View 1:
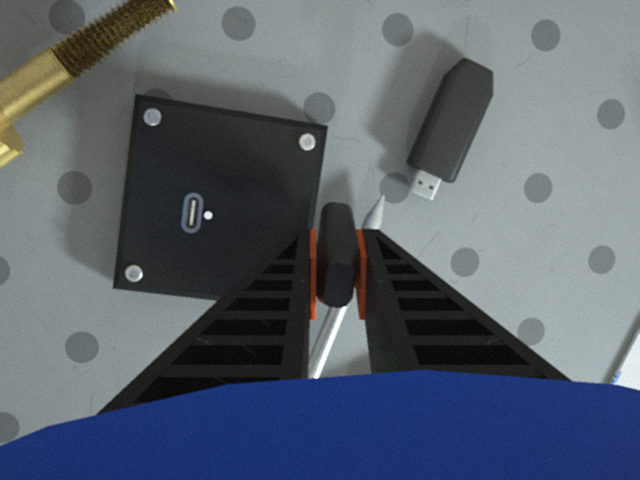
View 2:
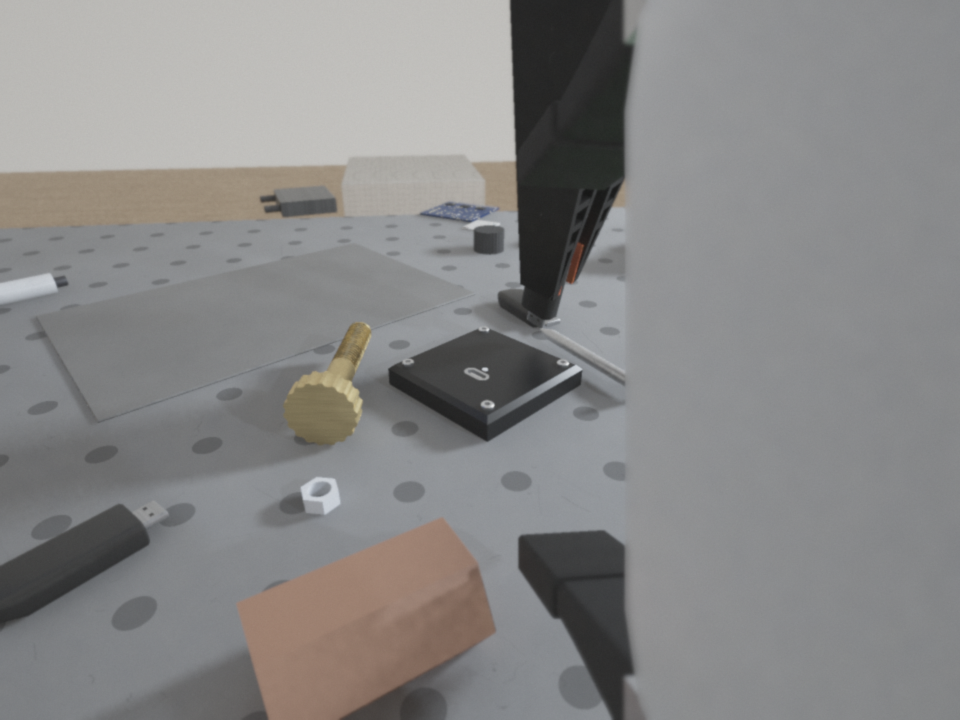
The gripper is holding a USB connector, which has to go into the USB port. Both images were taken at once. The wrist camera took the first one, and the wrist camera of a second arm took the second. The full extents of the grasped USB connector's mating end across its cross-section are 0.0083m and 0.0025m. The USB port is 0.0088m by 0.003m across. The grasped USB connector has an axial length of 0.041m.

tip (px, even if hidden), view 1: (333, 221)
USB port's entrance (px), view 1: (192, 213)
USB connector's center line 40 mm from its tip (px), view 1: (338, 284)
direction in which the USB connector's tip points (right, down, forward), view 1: [0.00, -0.36, 0.93]
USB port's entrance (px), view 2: (476, 374)
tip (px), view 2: (535, 323)
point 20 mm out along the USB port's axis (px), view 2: (476, 325)
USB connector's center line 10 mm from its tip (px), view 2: (539, 303)
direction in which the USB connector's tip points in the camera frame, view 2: [-0.12, 0.73, 0.67]
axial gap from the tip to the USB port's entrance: 7.3 mm
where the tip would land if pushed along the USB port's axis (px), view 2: (534, 339)
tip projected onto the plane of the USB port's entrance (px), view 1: (329, 218)
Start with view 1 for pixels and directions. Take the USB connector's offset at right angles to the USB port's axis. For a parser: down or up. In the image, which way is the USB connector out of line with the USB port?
down
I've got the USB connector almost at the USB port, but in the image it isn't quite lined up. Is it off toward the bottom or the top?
bottom
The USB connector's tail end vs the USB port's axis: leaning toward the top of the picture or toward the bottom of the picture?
down
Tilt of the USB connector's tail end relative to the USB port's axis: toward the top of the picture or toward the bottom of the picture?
down
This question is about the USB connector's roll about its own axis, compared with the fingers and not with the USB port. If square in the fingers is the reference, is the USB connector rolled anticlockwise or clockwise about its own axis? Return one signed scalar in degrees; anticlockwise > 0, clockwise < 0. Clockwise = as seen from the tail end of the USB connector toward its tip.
-7
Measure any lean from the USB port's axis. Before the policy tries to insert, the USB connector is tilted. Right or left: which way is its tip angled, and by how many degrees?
Right, 8 degrees
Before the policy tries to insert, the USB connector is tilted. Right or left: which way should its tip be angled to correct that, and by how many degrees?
Left, 8 degrees
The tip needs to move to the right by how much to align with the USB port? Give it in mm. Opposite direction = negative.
-37.9
